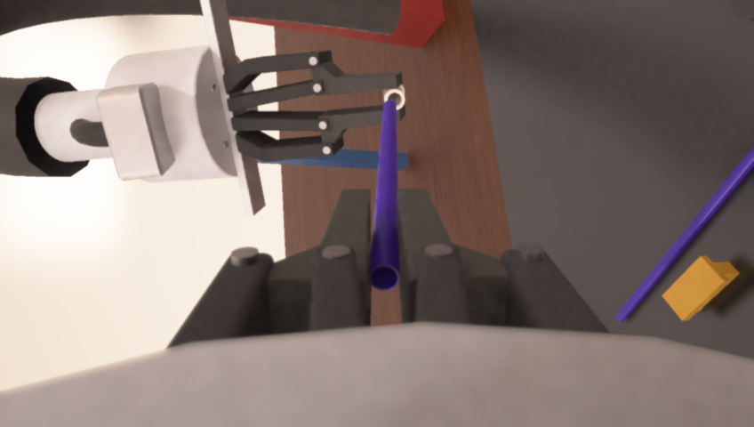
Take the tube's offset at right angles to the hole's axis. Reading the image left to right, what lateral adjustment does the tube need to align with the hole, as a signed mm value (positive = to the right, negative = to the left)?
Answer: +3.4 mm

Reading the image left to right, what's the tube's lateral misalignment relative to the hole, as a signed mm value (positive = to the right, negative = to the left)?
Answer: -3.4 mm

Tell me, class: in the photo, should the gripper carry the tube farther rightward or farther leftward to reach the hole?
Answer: It should carry it farther rightward.

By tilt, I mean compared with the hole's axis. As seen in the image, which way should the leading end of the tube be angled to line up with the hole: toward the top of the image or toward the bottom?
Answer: bottom

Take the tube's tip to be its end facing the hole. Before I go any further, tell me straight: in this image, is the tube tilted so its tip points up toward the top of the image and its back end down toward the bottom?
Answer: Yes

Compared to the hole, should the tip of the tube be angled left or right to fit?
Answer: Left.
